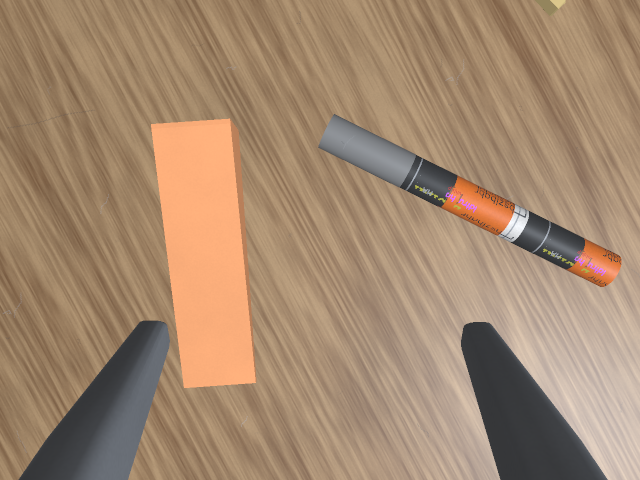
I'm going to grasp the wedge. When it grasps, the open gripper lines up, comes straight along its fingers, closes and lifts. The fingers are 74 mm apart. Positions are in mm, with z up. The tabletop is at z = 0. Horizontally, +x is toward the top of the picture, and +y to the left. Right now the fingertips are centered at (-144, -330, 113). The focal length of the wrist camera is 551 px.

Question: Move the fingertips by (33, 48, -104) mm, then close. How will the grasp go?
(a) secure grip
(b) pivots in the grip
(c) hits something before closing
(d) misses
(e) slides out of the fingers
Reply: a
